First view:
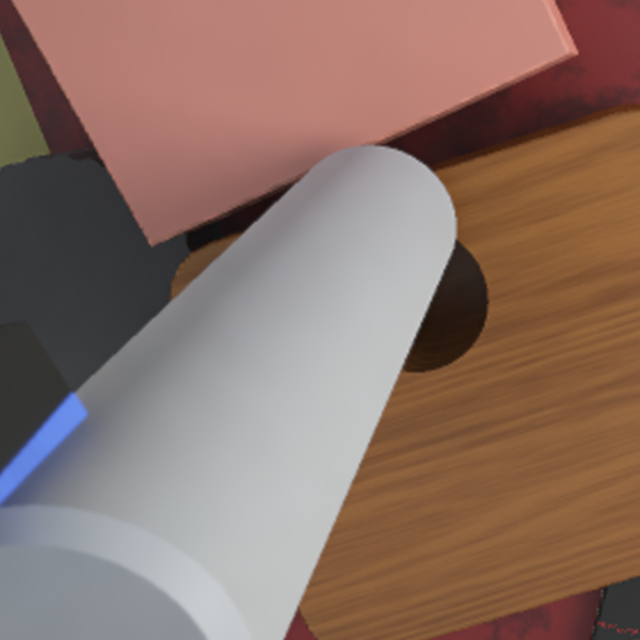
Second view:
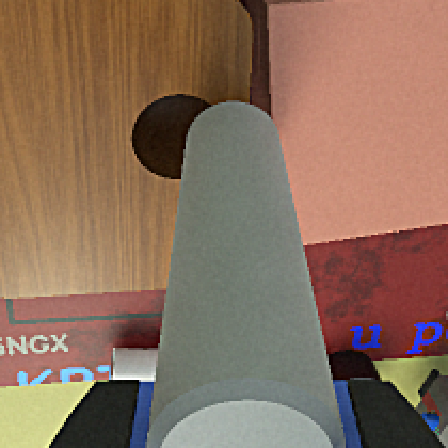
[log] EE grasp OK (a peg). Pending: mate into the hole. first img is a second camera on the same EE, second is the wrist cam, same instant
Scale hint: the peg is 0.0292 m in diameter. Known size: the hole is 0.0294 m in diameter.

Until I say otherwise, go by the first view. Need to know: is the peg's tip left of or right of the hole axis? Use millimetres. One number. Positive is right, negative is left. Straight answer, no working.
-4.6
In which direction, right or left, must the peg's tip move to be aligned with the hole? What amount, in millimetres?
right, 4.6 mm
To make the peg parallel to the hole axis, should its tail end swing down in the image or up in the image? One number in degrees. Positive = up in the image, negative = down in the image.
9
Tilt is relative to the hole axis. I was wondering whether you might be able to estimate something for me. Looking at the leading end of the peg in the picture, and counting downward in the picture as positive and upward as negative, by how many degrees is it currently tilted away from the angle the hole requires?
-9°
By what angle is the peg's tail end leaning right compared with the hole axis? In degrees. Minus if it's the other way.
1
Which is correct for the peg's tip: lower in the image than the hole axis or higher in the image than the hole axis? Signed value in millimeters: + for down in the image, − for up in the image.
-16.0
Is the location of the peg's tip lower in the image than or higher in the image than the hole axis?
higher
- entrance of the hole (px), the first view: [411, 299]
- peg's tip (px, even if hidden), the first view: [378, 219]
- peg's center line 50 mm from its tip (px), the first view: [299, 332]
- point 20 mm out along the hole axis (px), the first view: [387, 326]
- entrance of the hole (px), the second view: [178, 138]
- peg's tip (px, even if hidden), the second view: [233, 143]
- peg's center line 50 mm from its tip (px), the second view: [236, 227]
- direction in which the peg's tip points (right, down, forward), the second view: [0.00, -0.44, 0.90]
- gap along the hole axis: 3.8 mm
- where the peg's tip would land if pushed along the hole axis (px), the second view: [231, 138]
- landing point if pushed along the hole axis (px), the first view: [383, 216]
